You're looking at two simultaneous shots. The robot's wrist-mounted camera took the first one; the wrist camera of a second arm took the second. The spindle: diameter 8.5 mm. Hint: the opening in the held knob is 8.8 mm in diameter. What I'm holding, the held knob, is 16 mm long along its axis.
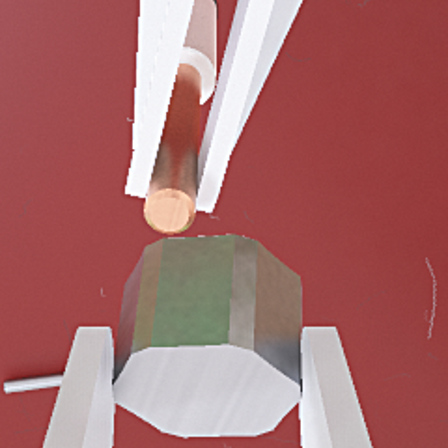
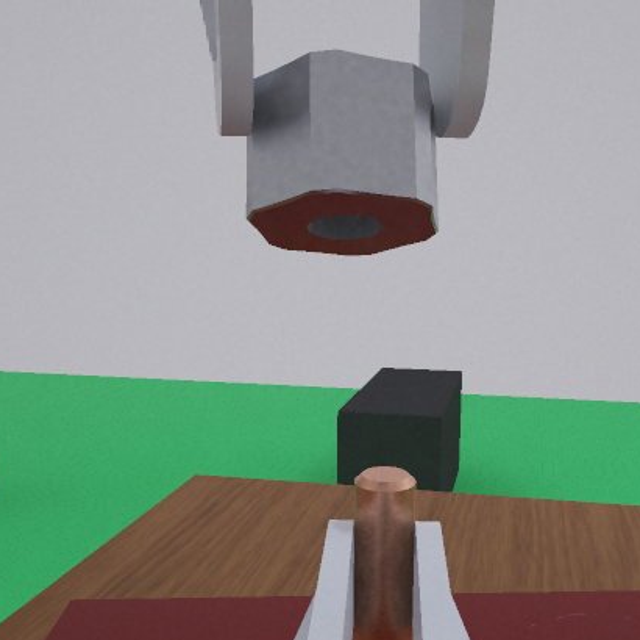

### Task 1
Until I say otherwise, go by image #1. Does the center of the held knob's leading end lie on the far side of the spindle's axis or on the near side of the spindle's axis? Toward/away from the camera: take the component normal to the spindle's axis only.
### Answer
near side
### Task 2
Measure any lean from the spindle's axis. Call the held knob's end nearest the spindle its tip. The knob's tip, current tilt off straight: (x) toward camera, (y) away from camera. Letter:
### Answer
x
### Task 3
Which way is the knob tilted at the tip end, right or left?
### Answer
Right
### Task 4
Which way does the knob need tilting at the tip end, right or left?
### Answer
Left
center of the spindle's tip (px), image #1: (169, 214)
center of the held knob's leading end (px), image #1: (213, 285)
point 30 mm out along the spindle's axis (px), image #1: (159, 320)
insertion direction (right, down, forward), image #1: [0.02, -0.44, 0.90]
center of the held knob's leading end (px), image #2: (345, 227)
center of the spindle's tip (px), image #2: (385, 474)
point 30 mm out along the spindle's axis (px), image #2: (388, 254)
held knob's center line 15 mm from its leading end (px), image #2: (343, 107)
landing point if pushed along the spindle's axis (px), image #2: (343, 499)
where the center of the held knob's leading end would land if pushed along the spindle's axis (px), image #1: (214, 169)
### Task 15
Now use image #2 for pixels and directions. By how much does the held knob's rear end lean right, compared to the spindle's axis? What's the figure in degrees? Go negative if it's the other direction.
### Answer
-2
